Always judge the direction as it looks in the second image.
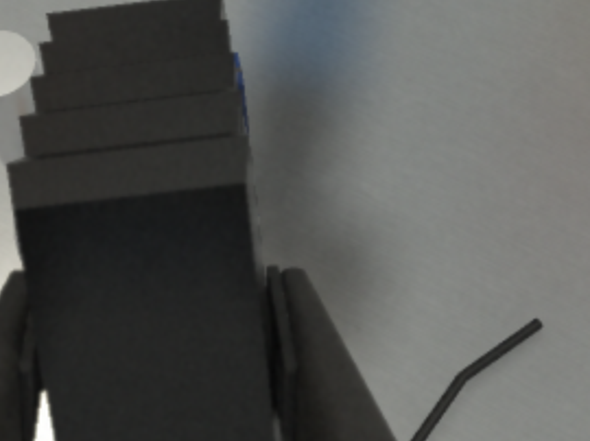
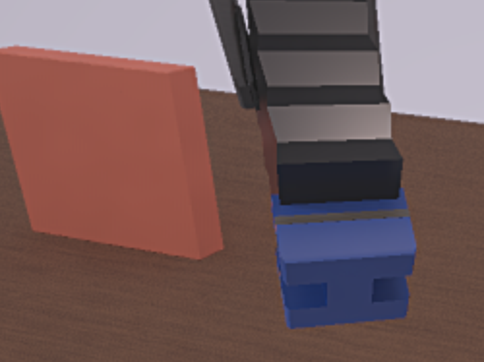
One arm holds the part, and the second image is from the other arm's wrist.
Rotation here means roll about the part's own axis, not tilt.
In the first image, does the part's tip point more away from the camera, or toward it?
Away

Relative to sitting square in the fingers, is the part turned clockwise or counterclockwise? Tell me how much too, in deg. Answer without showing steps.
Clockwise, 7°

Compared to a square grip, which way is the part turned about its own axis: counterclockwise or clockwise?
Clockwise
